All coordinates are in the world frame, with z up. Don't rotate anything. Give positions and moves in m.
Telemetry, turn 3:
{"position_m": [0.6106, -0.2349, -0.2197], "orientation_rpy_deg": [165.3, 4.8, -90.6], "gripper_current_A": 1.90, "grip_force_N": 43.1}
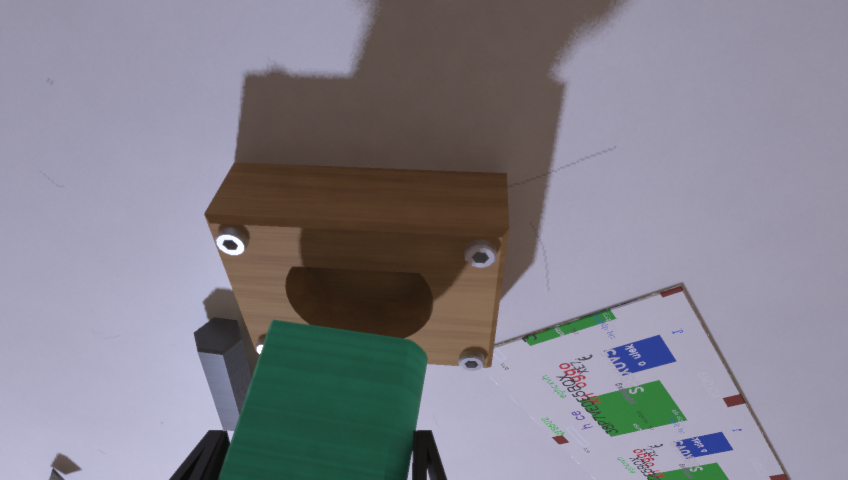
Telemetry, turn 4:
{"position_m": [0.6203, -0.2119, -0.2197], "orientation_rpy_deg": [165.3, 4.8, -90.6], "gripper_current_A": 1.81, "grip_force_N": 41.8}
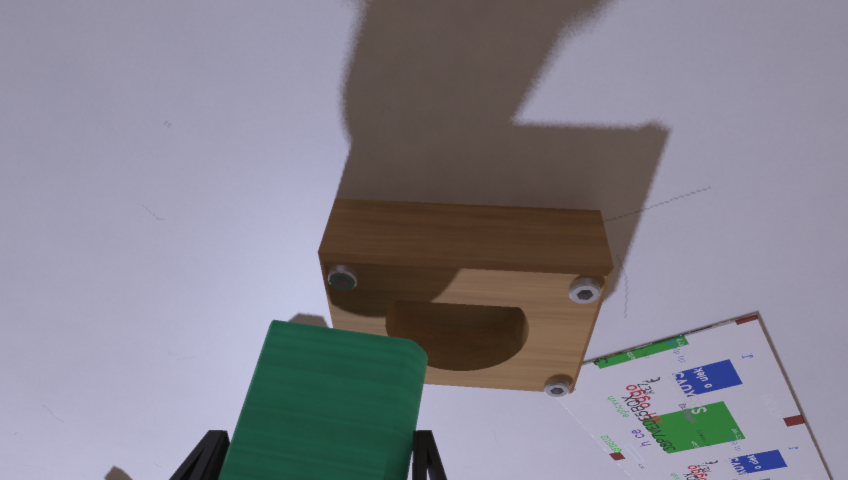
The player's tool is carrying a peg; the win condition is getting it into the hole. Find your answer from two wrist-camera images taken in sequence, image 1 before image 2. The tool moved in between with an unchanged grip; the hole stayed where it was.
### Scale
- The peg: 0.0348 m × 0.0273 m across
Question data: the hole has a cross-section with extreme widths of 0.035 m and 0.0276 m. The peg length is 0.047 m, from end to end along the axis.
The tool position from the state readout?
[0.6203, -0.2119, -0.2197]

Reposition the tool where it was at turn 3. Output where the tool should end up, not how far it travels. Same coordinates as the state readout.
[0.6106, -0.2349, -0.2197]
